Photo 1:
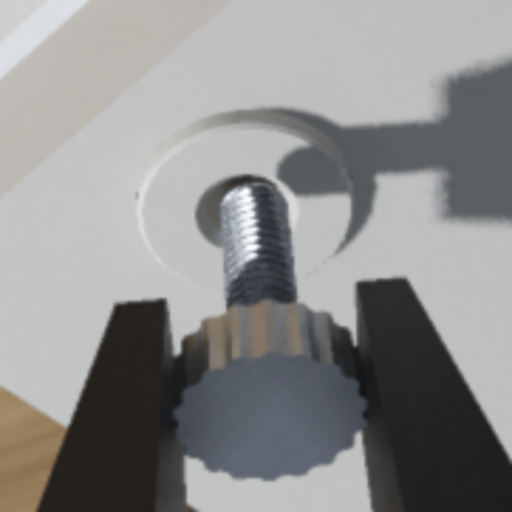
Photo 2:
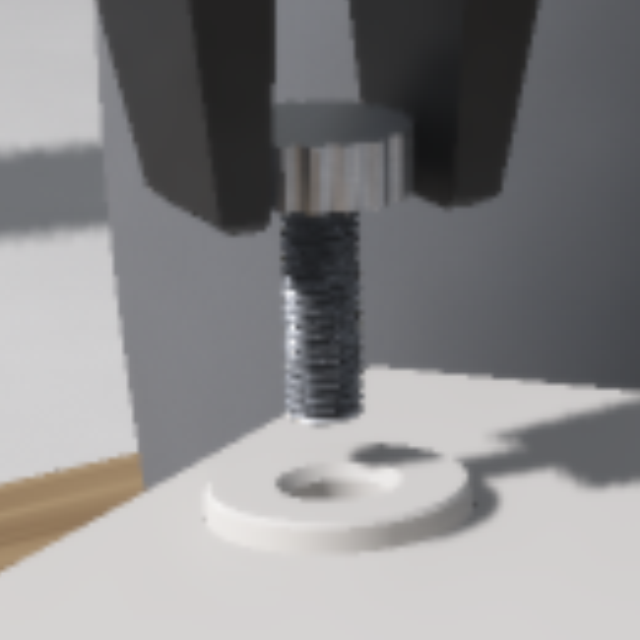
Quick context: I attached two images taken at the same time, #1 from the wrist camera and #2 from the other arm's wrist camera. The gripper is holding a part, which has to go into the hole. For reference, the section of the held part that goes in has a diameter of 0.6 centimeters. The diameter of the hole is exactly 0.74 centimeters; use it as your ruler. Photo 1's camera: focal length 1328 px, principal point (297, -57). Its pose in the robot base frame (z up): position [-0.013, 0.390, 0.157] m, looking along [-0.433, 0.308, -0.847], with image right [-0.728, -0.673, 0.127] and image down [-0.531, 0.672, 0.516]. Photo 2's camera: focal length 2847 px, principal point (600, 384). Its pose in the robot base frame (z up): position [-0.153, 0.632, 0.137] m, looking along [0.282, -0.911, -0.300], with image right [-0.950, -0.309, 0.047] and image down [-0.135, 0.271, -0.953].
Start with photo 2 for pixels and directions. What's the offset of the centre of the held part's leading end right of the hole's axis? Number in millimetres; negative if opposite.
-0.8

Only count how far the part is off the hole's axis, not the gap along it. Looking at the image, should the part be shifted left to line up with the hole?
No

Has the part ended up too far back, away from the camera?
Yes

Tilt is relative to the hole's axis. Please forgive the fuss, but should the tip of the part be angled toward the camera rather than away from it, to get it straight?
Yes

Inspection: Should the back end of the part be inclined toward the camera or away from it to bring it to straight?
The back end should be inclined 3° away from the camera.
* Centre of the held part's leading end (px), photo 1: (254, 206)
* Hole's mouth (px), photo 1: (247, 213)
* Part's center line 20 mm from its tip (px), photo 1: (268, 392)
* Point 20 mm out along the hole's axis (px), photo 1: (258, 379)
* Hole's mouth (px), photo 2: (338, 480)
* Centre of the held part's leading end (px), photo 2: (324, 412)
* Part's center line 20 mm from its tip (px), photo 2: (318, 155)
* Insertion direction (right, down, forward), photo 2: [0.02, 0.96, 0.27]
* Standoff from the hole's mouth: 4.1 mm
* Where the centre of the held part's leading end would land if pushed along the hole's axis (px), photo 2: (327, 464)
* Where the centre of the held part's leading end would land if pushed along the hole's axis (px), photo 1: (252, 177)

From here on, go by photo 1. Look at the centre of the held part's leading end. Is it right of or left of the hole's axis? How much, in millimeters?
Right, 0.7 mm

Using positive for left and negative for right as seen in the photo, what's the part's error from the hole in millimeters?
-0.7 mm
